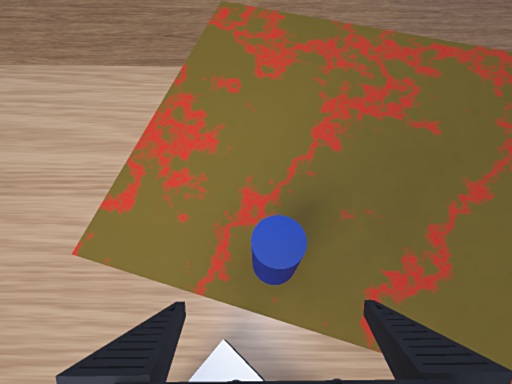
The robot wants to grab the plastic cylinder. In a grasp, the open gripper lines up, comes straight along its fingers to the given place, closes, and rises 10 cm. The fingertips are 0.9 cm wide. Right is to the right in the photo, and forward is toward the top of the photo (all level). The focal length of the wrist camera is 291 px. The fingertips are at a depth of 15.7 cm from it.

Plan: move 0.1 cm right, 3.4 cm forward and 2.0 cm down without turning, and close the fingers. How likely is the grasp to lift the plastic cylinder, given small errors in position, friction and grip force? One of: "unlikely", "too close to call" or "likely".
likely

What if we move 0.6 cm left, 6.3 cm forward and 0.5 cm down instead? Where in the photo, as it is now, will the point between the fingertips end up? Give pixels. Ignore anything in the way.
(261, 205)

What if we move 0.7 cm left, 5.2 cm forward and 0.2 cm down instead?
(260, 219)
